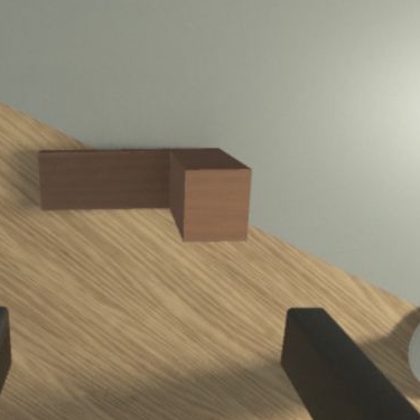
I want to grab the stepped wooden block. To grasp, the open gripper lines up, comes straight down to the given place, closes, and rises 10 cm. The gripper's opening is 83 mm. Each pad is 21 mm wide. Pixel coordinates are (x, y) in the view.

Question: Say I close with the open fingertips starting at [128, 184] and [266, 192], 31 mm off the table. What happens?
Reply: It's held firmly, and lifts cleanly.
